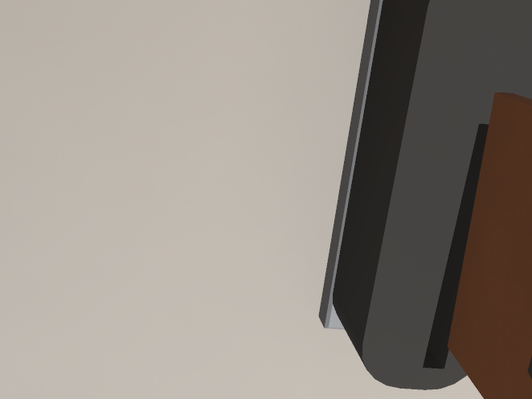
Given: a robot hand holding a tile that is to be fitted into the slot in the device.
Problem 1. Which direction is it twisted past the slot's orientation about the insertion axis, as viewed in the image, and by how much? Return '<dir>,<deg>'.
counterclockwise,3
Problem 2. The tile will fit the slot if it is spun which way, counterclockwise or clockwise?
clockwise
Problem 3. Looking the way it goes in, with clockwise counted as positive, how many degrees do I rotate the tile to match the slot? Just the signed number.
+3
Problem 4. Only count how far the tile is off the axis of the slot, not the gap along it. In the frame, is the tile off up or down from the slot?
up
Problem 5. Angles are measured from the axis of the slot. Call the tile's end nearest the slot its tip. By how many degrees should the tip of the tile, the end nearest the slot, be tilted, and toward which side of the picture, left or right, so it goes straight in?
3° to the left
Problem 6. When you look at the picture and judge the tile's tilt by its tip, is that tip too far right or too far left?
The tip is too far right.
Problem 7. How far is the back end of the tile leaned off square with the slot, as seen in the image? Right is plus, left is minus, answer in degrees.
-3°
